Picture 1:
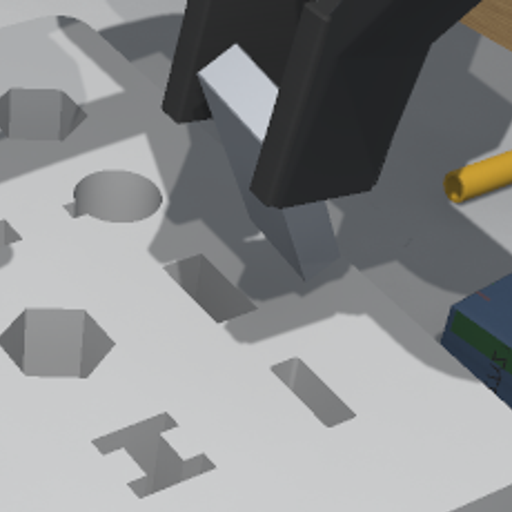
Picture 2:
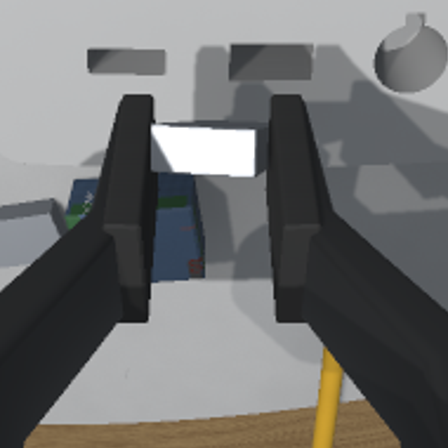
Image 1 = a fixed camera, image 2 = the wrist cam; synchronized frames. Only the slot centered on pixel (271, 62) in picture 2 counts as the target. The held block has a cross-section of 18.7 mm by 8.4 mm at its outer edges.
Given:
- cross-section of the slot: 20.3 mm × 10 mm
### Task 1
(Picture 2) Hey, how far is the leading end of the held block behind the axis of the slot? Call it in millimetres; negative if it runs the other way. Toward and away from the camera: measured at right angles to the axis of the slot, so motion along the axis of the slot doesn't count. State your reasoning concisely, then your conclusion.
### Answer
Picture 2: tip at (245, 139), slot at (271, 62)
Picture 1: tip at (295, 238), slot at (209, 287)
Let g be the gap along the axis, d the offset away from picture 2's camera, and s the offset to the right in picture 2
s ≈ -8.3 mm
In picture 2 it looks 17.2 mm out along the axis: 0.45 g + 0.89 d + 0.04 s = 17.2
In picture 1 it looks 11.9 mm out along the axis: 0.78 g + 0.45 d + 0.42 s = 11.9
Solving: g = 11.8 mm, d = 13.7 mm
Answer: 13.7

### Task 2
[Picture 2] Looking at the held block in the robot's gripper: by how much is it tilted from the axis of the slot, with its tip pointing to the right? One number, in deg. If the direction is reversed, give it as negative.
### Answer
7

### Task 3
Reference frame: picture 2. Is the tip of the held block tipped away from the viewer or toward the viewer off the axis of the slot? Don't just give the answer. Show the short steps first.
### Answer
Tip at (245, 139)
50 mm back along its center line: (206, 149)
If it were straight, that would be at (256, 276)
The difference has a component of 108.4 px toward the viewer
At about 4.31 px/mm, that's 108.4 / 4.31 = 25.2 mm
Its tail end leans asin(25.2 / 50) = 30° that way, so its tip points away from the viewer
Answer: Away
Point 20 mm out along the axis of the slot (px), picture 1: (221, 207)
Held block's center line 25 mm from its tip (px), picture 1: (275, 177)
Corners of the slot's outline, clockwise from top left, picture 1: (161, 267), (201, 253), (258, 309), (217, 324)
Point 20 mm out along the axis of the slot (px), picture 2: (277, 102)
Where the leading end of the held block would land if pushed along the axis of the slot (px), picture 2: (243, 114)
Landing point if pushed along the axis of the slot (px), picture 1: (286, 284)

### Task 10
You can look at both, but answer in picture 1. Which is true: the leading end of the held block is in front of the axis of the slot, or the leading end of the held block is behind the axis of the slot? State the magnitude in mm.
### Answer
4.9 mm behind

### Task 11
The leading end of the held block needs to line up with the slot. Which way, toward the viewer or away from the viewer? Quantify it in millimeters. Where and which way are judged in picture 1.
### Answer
4.9 mm toward
